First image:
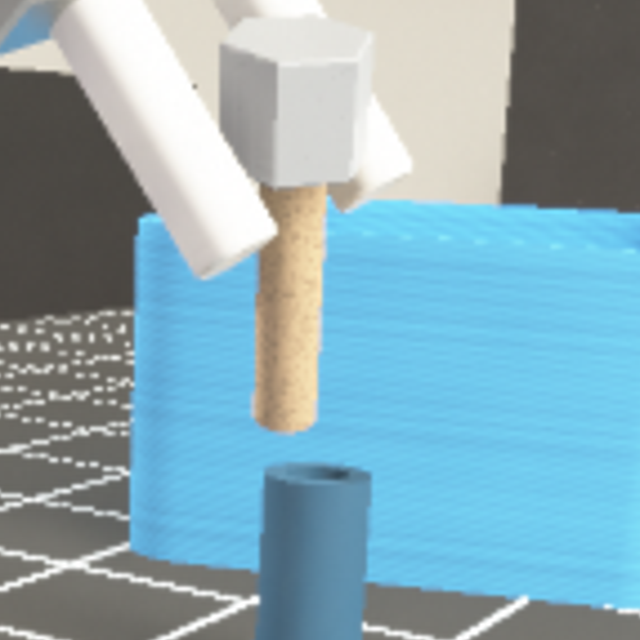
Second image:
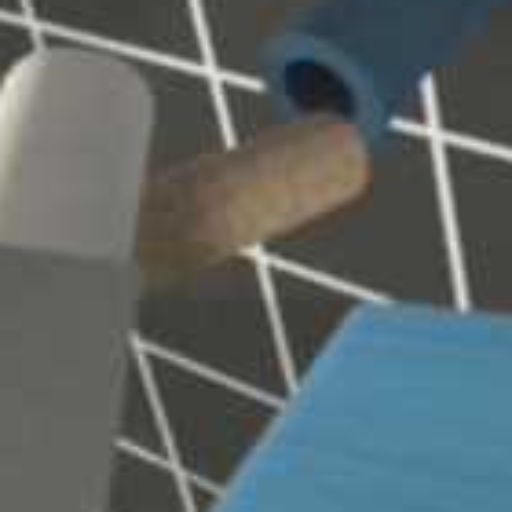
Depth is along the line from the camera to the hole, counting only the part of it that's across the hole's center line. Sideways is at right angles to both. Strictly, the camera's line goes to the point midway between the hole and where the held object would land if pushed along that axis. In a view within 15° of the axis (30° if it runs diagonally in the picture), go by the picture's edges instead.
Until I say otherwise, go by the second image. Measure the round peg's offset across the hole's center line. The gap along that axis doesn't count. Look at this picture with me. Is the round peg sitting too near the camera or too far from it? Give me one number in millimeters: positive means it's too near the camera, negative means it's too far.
+4.3 mm
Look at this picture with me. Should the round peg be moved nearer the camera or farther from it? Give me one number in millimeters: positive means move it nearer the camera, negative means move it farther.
-4.3 mm
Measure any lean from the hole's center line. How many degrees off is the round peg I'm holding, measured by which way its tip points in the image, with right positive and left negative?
20°
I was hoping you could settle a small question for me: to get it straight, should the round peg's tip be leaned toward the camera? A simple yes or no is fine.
Yes
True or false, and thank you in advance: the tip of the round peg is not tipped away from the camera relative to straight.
False
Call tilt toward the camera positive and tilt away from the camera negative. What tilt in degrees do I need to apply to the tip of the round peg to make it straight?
+10°
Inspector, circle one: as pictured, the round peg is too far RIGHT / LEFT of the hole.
Right
